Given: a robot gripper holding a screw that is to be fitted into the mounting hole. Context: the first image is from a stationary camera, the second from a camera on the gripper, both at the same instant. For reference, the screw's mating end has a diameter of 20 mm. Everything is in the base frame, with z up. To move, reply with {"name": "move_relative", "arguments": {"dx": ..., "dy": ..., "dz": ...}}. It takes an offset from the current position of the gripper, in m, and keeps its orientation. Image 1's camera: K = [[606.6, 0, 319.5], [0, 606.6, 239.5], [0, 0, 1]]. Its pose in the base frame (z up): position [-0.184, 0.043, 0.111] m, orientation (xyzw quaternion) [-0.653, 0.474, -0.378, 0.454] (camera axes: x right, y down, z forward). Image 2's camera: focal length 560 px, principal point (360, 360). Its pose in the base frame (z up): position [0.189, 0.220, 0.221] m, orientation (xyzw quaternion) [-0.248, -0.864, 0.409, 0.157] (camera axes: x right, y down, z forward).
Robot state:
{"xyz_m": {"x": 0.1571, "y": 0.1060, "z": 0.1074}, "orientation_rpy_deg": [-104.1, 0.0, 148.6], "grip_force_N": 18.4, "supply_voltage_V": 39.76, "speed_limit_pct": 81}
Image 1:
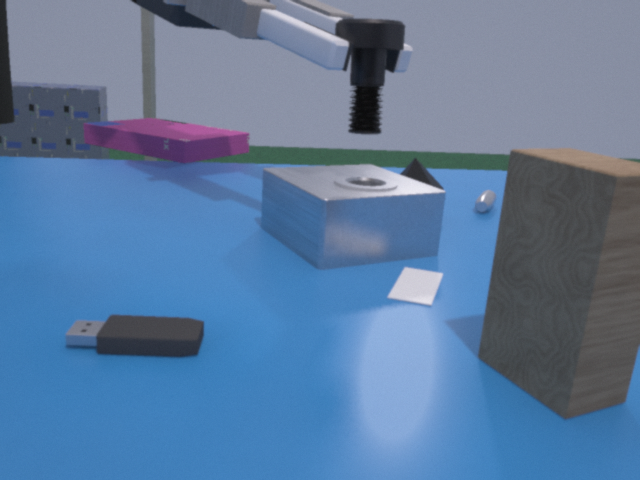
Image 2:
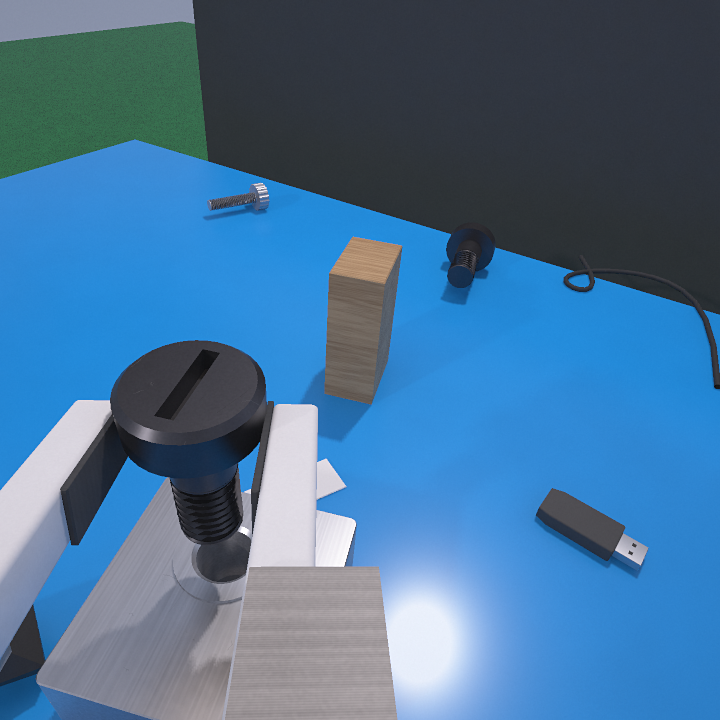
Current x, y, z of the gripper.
{"x": 0.1571, "y": 0.1060, "z": 0.1074}

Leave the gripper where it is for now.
{"name": "move_relative", "arguments": {"dx": 0.0000, "dy": 0.0000, "dz": 0.0000}}

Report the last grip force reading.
18.4 N
